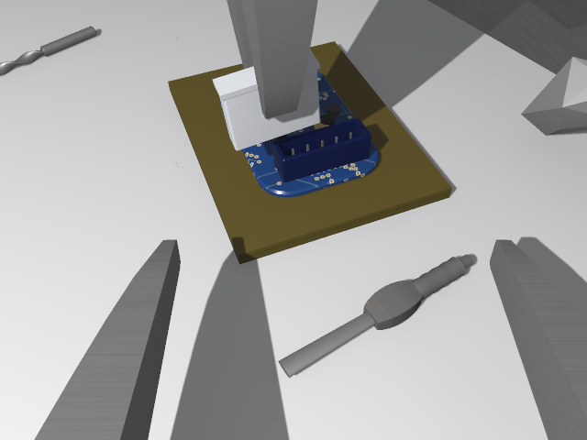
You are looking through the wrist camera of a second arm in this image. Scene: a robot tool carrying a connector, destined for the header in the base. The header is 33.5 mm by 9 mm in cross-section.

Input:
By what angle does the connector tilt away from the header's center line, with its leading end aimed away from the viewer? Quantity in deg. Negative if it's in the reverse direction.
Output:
5

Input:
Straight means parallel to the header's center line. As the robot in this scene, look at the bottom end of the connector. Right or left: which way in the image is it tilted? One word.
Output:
right

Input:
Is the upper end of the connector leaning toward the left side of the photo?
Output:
Yes

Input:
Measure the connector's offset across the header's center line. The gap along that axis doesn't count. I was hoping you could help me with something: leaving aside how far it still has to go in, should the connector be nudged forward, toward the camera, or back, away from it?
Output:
back

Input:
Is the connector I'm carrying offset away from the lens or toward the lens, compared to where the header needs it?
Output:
It's offset toward the lens.

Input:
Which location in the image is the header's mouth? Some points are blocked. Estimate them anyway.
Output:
[322, 138]

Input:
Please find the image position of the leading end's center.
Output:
[275, 129]

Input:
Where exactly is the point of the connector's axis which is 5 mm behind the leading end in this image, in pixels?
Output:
[273, 119]

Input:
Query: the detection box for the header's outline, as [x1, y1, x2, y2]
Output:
[276, 120, 367, 157]

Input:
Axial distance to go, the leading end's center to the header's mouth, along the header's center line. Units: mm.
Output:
7.7 mm

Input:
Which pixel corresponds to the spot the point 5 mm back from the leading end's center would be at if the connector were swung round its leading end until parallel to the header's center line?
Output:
[274, 118]

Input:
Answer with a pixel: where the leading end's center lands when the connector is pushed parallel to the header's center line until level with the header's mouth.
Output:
[276, 145]
